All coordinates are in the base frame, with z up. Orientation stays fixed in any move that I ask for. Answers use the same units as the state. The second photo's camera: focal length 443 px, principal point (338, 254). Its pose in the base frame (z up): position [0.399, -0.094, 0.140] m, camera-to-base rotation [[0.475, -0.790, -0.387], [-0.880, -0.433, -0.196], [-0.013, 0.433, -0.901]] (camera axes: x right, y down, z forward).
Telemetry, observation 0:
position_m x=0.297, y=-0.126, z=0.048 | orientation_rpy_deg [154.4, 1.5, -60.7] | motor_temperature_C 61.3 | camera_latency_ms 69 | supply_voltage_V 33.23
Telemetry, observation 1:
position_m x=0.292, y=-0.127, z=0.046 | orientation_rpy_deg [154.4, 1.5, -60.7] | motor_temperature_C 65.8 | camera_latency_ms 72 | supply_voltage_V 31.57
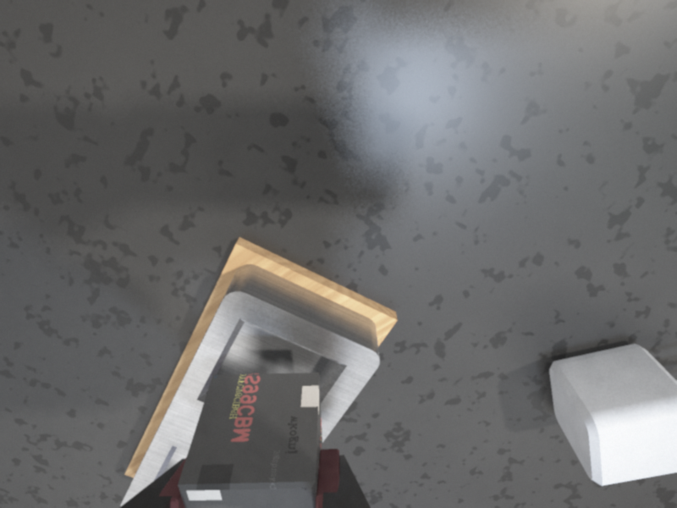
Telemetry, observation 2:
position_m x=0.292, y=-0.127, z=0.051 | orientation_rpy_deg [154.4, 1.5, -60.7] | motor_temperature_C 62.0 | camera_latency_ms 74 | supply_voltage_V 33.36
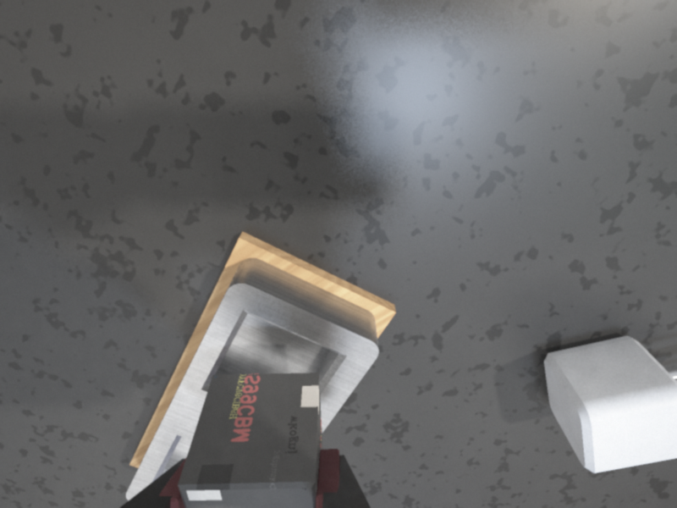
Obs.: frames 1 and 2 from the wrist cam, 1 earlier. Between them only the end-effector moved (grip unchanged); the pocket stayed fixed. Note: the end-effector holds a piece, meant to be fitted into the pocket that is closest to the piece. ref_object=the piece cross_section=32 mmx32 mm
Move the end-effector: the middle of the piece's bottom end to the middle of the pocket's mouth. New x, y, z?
x=0.297, y=-0.124, z=0.041

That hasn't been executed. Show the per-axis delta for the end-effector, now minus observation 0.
x=-0.005, y=-0.001, z=0.003

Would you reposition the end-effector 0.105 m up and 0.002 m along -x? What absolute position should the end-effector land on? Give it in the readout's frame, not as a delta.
x=0.290, y=-0.127, z=0.156

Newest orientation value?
[154.4, 1.5, -60.7]
